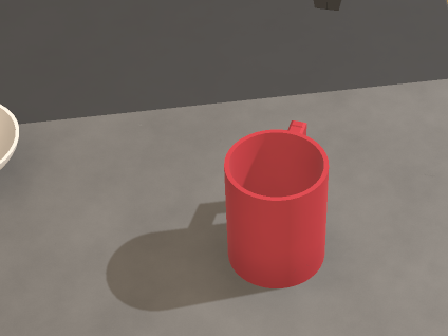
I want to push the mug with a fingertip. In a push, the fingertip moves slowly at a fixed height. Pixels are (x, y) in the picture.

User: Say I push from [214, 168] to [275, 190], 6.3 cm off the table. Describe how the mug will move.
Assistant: It slides, and turns counterclockwise by about 25° (seen from above).
